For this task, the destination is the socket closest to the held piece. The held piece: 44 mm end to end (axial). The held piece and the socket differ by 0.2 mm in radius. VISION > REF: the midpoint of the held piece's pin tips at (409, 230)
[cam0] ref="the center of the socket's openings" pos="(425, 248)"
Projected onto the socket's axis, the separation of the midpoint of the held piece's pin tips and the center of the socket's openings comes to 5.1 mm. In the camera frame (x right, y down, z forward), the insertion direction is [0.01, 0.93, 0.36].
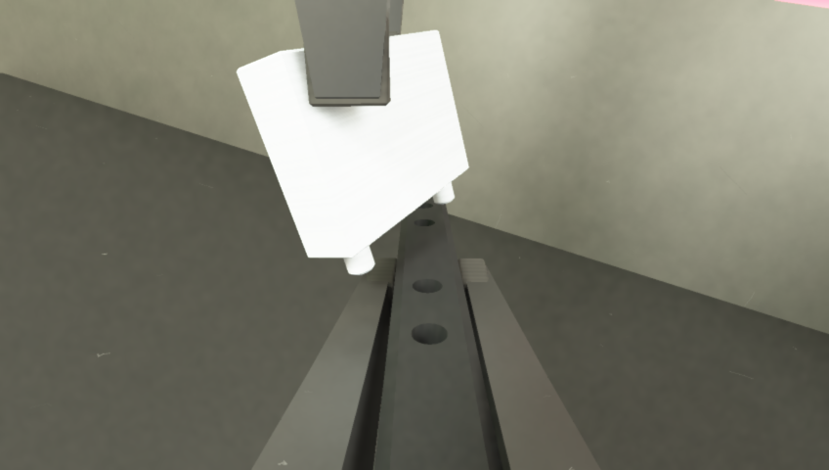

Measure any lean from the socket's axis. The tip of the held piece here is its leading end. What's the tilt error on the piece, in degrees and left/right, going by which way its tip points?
15° right
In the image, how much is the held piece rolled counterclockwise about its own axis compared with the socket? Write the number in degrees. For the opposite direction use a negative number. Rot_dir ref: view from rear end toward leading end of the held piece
-31
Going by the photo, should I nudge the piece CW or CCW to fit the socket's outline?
Nudge it 31° CCW.
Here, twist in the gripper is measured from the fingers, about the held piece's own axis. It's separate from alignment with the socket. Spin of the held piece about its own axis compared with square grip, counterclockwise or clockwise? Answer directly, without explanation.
Clockwise
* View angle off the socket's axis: 67°
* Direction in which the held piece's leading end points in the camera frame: [0.26, 0.90, 0.34]
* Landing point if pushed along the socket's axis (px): (409, 248)
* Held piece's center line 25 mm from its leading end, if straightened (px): (408, 130)
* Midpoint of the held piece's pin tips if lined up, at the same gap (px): (425, 230)
